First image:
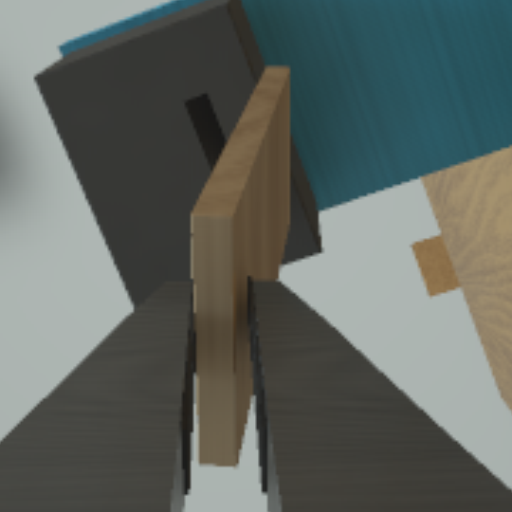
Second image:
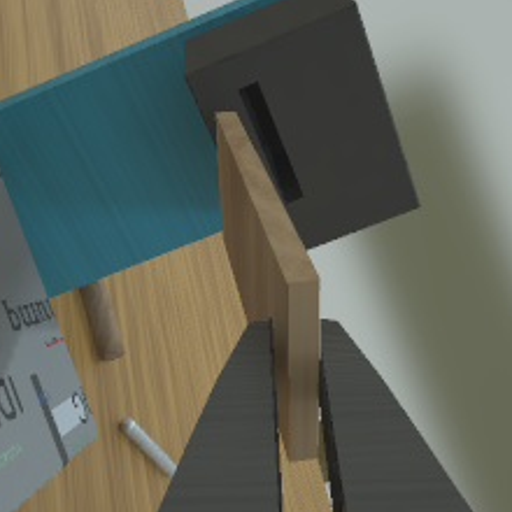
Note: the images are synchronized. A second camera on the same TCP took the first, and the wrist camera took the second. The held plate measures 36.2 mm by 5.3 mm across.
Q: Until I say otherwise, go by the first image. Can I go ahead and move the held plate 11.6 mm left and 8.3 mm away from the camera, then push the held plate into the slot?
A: Not yet. Tilt the held plate's tail end 4.5 degrees right and 2.6 degrees towards the camera, pivoting on its tip. Twist it 20.2 degrees counterclockwise, as seen from its tail end. Then make that move, and slide it straight in.
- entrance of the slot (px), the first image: (224, 169)
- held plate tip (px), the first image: (278, 146)
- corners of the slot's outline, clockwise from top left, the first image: (183, 101), (207, 92), (263, 235), (240, 243)
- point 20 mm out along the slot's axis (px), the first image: (218, 195)
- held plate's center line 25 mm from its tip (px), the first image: (267, 181)
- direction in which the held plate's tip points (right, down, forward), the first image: [0.15, -0.29, 0.95]
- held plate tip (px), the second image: (228, 175)
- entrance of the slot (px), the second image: (272, 145)
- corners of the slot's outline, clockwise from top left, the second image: (237, 89), (257, 81), (304, 196), (285, 204)
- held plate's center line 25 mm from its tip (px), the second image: (241, 212)
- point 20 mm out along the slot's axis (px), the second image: (280, 173)
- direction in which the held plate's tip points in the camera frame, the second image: [-0.16, -0.44, 0.89]
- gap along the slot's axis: 3.9 mm
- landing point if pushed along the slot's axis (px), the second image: (227, 170)
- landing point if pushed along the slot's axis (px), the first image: (278, 142)
